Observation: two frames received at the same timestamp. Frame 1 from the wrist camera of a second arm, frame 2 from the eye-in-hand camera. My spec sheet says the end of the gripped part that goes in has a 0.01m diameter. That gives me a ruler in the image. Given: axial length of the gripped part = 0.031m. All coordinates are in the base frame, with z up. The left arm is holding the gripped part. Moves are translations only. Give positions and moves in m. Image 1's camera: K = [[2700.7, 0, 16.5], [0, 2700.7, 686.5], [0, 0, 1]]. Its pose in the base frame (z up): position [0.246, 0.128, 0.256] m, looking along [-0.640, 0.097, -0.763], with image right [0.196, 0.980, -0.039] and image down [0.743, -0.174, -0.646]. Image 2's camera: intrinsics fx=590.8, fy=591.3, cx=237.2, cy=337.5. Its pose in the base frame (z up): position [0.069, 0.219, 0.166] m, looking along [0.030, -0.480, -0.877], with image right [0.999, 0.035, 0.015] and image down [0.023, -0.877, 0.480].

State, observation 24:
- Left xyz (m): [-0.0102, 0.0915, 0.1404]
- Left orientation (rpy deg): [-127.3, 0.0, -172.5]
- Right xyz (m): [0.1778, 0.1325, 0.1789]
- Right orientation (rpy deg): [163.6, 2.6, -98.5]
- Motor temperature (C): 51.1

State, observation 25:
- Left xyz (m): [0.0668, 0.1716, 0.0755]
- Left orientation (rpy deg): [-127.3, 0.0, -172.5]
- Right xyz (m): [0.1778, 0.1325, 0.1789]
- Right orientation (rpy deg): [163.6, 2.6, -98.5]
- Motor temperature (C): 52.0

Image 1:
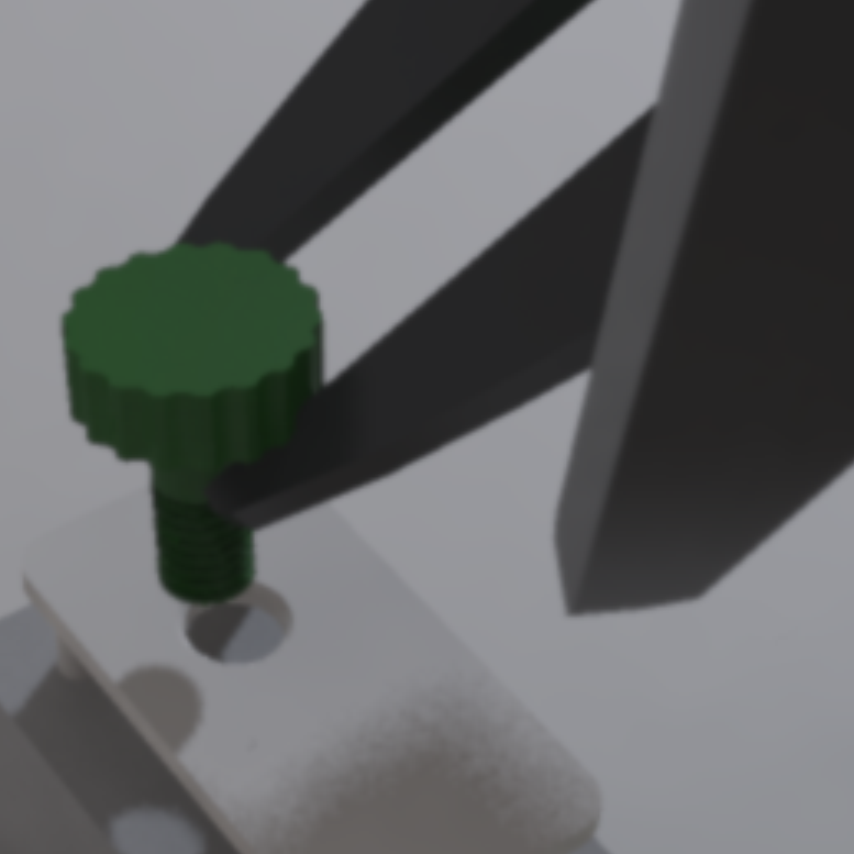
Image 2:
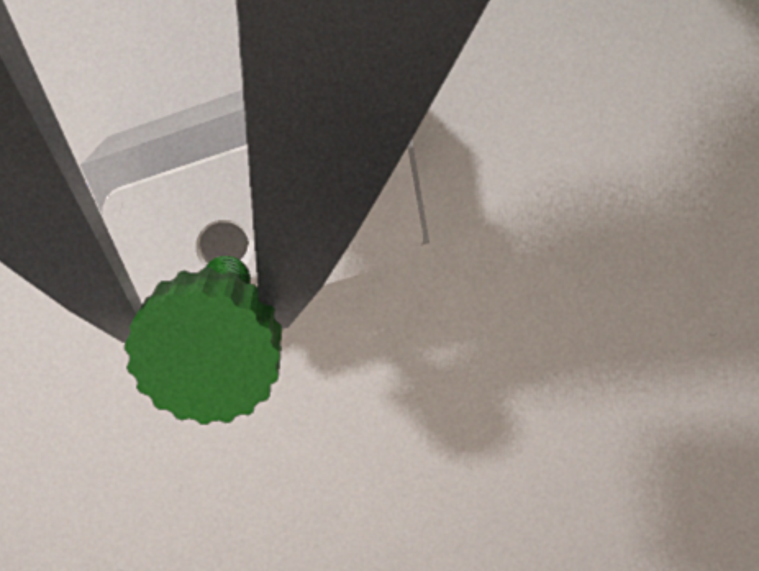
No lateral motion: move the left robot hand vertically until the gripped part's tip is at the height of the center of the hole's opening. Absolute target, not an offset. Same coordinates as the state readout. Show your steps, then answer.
Now at [0.0668, 0.1716, 0.0755]
Move by [0.0000, 0.0000, -0.0084]
x: 0.0668 + 0.0000 = 0.0668
y: 0.1716 + 0.0000 = 0.1716
z: 0.0755 - 0.0084 = 0.0671
Final answer: [0.0668, 0.1716, 0.0671]
